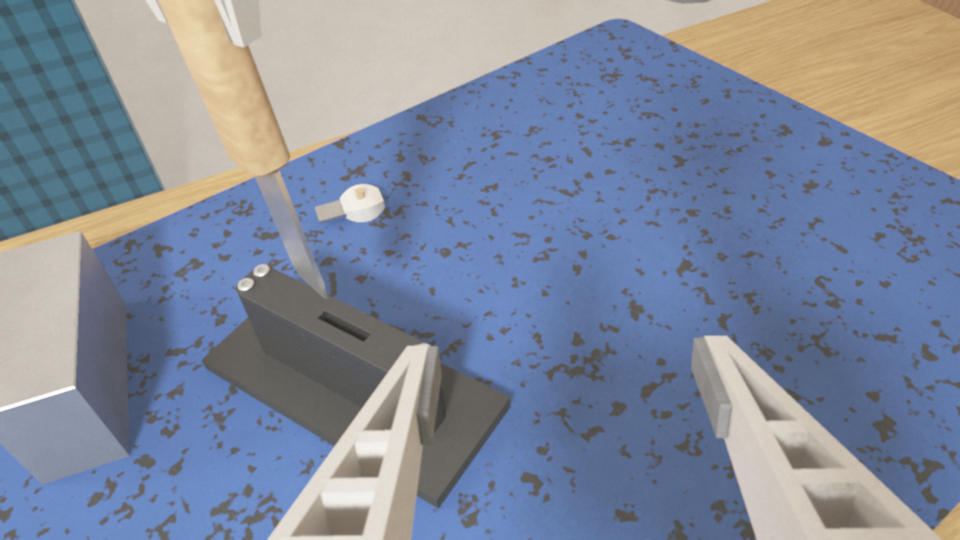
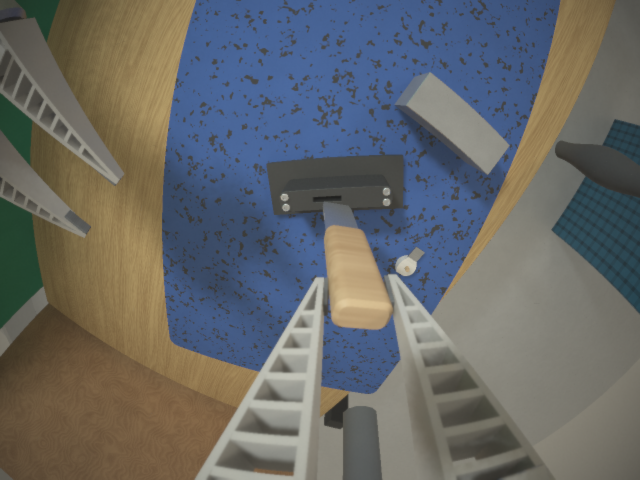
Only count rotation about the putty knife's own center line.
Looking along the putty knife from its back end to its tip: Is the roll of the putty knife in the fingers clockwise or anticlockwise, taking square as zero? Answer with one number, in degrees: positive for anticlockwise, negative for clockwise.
-15
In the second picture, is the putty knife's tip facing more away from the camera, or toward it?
away
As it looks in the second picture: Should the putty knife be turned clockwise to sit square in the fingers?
no
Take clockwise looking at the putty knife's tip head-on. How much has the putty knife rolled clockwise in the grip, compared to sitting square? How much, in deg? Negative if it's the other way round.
-15
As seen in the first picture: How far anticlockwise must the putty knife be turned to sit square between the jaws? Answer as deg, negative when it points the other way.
15
